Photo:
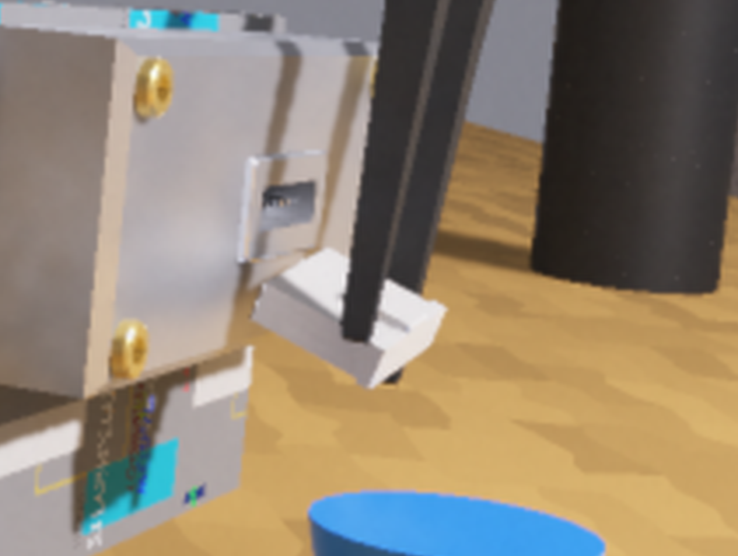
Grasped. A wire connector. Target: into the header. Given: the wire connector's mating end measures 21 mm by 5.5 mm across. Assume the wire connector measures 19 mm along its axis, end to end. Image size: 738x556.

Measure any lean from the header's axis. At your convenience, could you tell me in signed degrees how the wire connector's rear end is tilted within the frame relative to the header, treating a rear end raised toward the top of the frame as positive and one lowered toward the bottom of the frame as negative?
-20°

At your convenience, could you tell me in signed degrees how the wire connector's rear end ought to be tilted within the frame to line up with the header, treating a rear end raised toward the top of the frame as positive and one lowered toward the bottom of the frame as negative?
+20°

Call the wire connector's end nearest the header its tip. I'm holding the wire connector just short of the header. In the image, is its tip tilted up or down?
Up

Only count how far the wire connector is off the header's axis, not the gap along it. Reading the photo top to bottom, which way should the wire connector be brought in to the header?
Toward the top

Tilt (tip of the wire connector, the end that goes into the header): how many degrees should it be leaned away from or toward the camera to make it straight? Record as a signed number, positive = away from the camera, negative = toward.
3°

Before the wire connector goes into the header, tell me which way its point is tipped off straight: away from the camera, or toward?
Toward

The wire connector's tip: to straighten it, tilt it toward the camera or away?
Away, by 3°.
